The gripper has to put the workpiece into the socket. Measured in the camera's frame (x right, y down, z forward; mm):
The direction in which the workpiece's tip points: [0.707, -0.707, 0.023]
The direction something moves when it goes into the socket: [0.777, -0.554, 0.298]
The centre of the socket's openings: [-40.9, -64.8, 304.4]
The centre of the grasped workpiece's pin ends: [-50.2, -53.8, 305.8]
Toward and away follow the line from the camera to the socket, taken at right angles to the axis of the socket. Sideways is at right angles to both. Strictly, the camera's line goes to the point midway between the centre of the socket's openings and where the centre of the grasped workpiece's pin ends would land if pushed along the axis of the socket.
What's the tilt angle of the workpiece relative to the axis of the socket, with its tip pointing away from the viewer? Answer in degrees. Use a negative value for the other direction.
-13

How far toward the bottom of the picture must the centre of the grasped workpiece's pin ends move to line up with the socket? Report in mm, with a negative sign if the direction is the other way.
-4.8

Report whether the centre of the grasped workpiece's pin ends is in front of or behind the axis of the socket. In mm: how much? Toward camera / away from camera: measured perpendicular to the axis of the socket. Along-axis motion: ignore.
4.5 mm behind

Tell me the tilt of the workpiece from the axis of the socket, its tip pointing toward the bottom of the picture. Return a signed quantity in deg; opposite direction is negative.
-13
